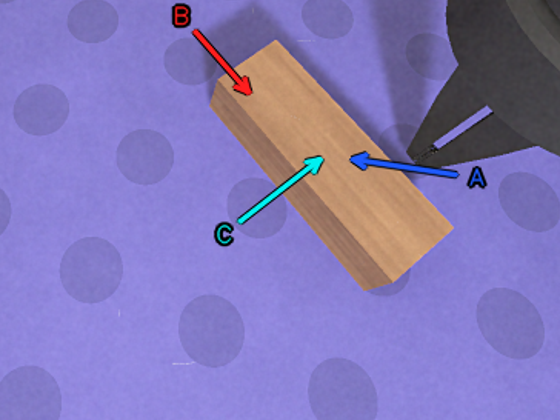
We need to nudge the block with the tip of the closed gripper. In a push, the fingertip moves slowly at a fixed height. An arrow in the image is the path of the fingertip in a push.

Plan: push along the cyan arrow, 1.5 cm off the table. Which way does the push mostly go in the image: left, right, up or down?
right

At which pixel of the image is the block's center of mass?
(318, 160)

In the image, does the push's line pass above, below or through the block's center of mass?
Through it

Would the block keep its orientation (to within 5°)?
Yes
